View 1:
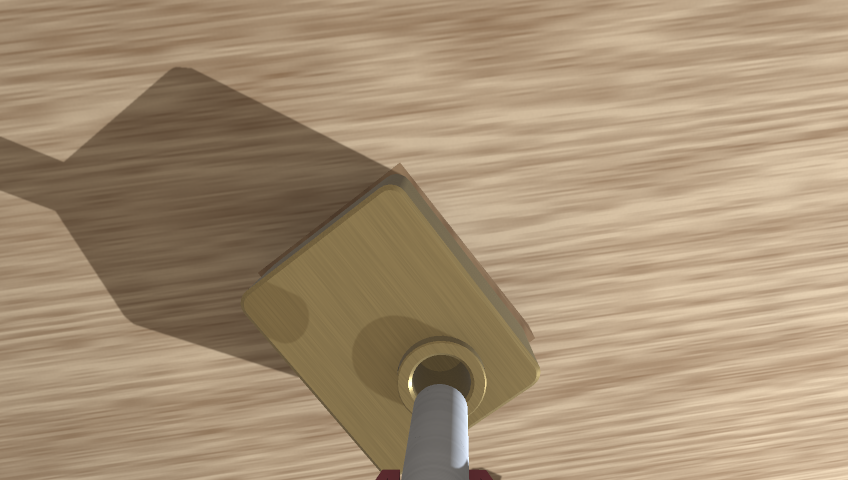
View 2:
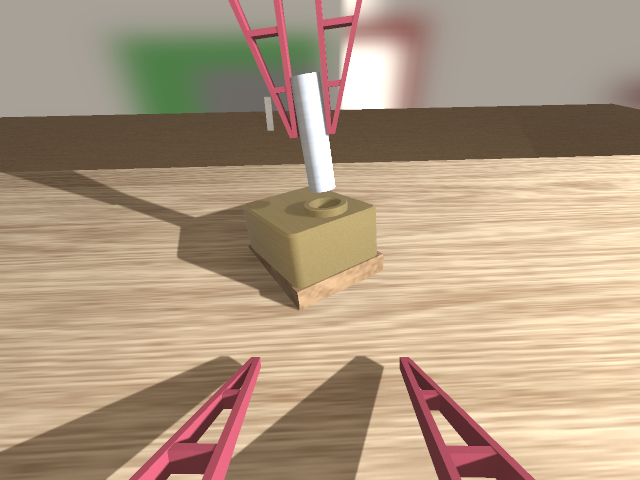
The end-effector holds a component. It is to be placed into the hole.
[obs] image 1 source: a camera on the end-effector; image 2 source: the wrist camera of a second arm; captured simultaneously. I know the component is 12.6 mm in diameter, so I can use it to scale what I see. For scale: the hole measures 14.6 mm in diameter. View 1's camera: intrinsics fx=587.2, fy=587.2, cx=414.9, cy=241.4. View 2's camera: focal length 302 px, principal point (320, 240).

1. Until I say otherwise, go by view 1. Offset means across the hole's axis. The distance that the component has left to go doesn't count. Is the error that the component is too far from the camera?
Yes
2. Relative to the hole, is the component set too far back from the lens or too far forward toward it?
Too far back from the lens, 2.5 mm.
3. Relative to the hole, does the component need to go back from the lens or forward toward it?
Forward toward the lens, 2.5 mm.
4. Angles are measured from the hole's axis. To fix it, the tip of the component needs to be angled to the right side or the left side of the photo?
It needs to be angled to the left side.
